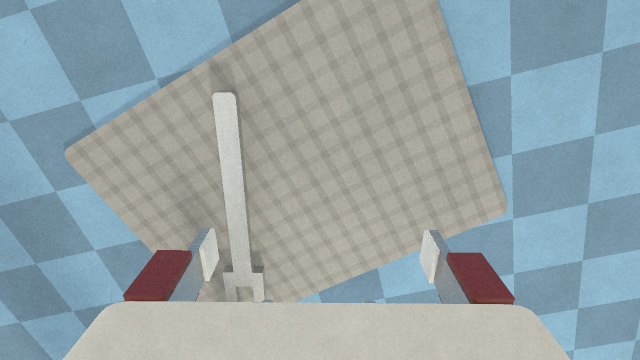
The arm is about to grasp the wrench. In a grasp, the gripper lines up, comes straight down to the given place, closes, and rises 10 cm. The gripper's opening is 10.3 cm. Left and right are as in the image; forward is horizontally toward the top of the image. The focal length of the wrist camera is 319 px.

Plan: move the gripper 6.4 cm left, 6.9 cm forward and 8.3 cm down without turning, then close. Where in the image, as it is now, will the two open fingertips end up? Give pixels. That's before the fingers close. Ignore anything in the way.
(143, 80) and (300, 81)

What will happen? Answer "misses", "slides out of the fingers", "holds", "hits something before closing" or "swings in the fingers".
slides out of the fingers

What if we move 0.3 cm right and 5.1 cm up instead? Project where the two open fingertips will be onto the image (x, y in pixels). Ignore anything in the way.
(182, 328) and (469, 330)
